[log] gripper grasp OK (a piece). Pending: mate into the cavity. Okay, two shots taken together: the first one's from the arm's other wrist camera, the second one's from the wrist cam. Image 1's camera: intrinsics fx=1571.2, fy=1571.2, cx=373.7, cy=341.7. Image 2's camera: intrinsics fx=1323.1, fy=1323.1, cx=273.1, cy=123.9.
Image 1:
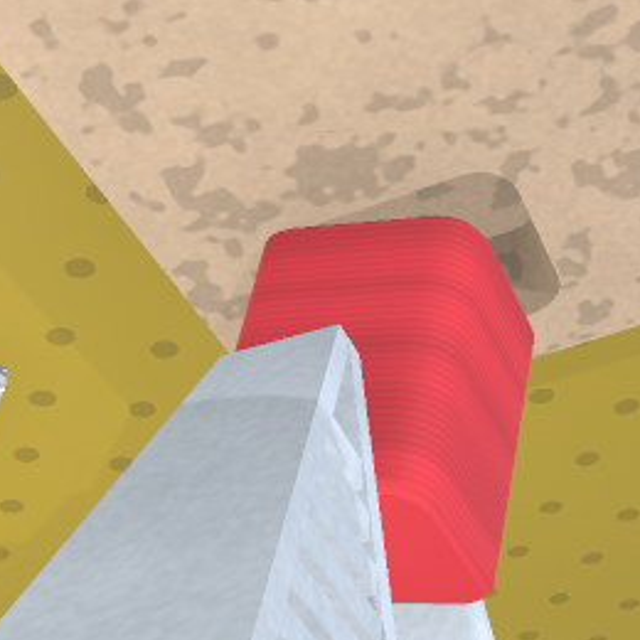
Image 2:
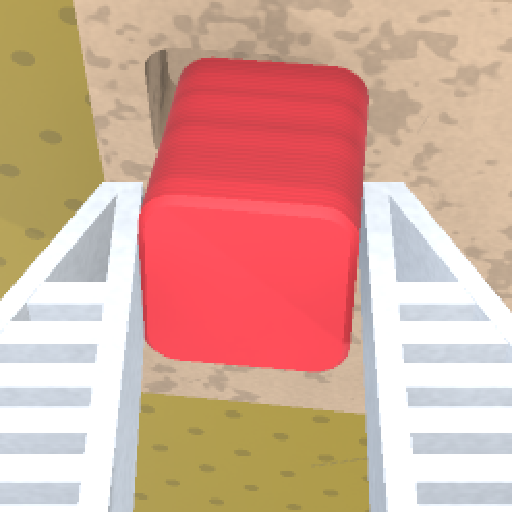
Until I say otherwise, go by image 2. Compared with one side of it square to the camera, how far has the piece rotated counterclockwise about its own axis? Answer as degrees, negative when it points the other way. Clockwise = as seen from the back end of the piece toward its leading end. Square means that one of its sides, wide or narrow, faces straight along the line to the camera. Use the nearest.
+6.5
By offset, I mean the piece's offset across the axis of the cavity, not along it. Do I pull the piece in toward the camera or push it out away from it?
Push it out away from the camera, 2 mm.
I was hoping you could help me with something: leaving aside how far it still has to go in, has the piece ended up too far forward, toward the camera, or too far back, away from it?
forward
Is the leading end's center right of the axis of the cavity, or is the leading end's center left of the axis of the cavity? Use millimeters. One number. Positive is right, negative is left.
+3
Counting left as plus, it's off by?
-3 mm
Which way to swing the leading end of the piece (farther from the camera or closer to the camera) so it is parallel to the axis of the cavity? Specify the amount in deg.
17.7 degrees closer
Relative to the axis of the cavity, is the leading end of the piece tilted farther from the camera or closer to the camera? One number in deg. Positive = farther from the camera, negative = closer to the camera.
+17.7
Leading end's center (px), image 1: (402, 287)
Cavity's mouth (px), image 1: (428, 271)
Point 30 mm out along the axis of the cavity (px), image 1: (485, 621)
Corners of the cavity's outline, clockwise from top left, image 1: (275, 238), (503, 160), (570, 302), (363, 368)
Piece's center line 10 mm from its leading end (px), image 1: (377, 403)
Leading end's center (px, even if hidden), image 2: (272, 138)
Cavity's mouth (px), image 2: (242, 114)
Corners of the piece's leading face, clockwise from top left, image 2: (186, 57), (363, 70), (352, 213), (187, 199)
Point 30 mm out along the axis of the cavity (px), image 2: (196, 402)
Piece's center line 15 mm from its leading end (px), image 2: (254, 239)
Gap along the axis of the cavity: 3 mm
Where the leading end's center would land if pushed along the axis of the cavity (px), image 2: (276, 108)
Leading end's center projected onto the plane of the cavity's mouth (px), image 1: (397, 252)
